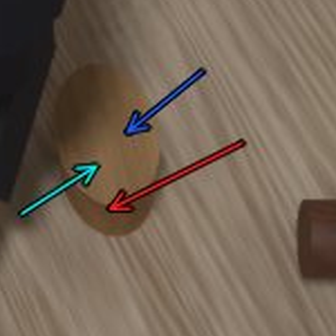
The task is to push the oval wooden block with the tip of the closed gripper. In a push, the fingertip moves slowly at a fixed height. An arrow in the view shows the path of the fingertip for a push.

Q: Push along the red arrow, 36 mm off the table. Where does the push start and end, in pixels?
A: From (242, 143) to (110, 208)

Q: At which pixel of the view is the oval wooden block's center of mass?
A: (106, 151)

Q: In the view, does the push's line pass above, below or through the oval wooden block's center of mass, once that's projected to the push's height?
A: Below it

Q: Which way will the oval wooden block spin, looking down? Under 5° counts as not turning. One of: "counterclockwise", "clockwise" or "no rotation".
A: clockwise
